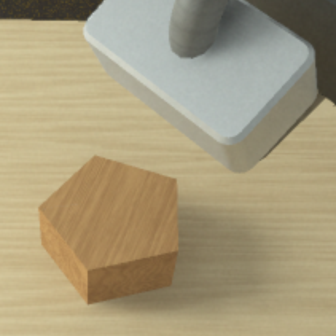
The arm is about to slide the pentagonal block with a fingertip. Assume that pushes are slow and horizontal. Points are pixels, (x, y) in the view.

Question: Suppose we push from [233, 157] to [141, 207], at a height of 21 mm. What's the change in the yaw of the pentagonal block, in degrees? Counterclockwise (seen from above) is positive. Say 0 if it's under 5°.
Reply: 0
